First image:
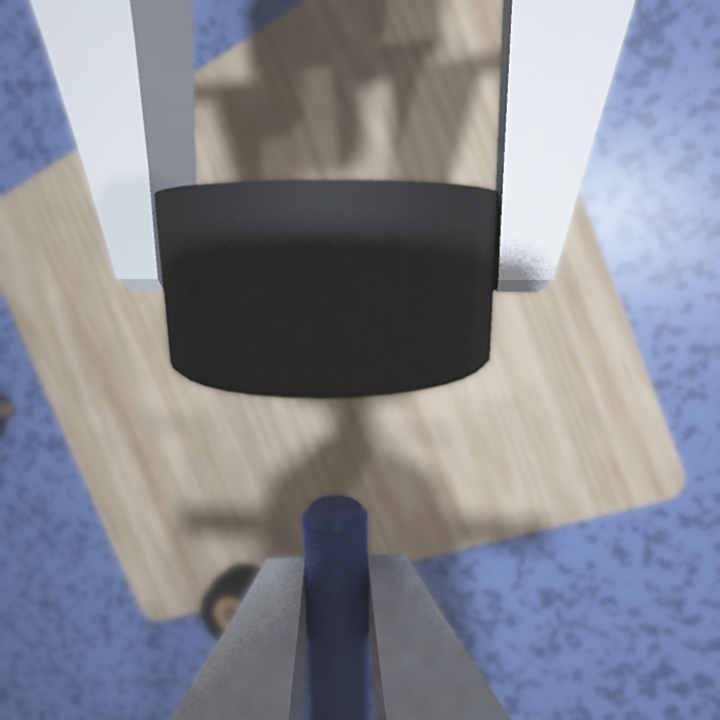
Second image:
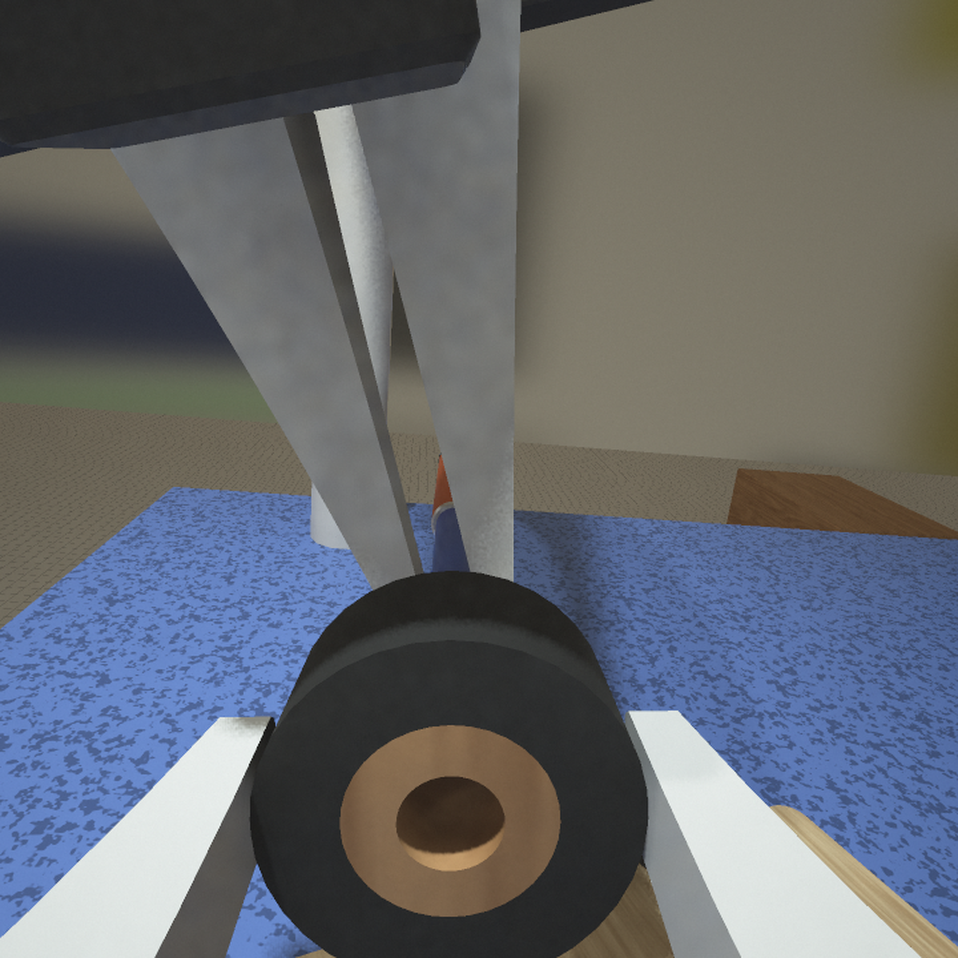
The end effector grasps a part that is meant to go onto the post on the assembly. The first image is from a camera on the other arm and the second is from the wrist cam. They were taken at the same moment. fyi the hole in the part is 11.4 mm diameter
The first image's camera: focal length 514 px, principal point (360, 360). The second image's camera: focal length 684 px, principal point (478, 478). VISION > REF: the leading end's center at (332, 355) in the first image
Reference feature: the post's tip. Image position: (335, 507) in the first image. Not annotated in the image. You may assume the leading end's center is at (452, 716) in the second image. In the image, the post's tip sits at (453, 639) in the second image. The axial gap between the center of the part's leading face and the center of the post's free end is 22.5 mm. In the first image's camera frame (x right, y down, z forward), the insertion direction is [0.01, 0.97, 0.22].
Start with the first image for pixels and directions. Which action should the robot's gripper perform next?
It's lined up and straight, so slide it straight on.
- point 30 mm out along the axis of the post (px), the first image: (330, 300)
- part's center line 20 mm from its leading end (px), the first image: (329, 201)
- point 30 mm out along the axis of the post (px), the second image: (452, 747)
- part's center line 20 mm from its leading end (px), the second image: (450, 821)
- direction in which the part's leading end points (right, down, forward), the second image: [-0.03, -0.21, 0.98]
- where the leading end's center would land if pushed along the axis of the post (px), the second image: (453, 640)
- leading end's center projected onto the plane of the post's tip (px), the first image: (336, 506)

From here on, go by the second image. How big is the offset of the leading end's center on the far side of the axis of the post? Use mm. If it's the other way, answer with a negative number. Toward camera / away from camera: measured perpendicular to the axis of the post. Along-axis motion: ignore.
0.3
